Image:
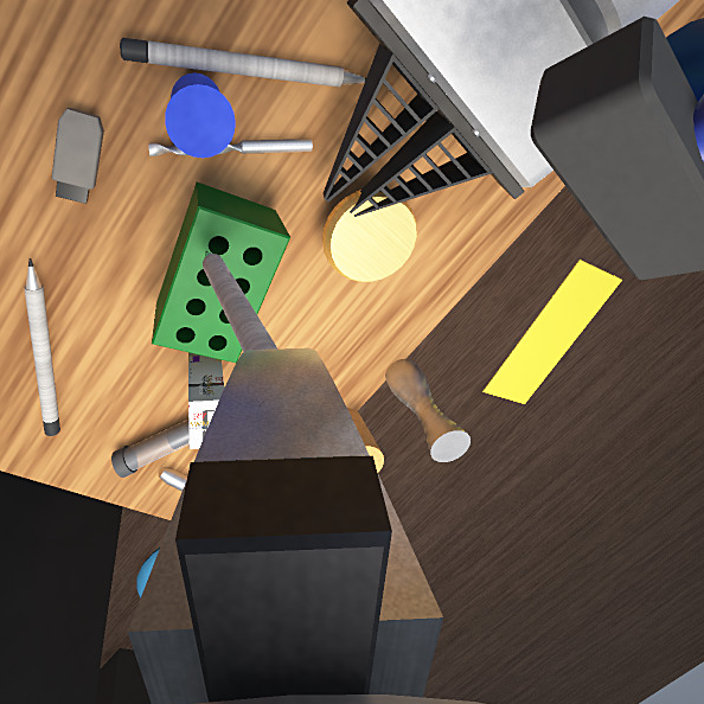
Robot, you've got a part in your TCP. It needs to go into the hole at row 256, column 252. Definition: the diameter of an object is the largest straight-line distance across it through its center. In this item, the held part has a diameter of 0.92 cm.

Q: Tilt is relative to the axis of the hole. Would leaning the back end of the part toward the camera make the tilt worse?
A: Yes
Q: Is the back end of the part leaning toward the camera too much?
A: Yes
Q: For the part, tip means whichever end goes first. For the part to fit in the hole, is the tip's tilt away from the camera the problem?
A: Yes
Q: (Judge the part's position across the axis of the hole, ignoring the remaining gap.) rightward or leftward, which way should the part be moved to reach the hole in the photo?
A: rightward
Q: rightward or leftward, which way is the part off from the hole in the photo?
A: leftward
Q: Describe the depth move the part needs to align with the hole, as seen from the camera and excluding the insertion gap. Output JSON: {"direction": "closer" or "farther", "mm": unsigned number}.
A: {"direction": "farther", "mm": 7.5}
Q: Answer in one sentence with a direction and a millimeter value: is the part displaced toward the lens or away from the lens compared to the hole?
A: It is displaced 7.5 mm toward the lens.
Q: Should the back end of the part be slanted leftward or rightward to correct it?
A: It should be slanted leftward.
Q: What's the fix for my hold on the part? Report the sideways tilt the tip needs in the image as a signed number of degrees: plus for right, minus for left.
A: 8°
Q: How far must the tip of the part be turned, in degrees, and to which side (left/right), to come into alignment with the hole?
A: 8 degrees, right
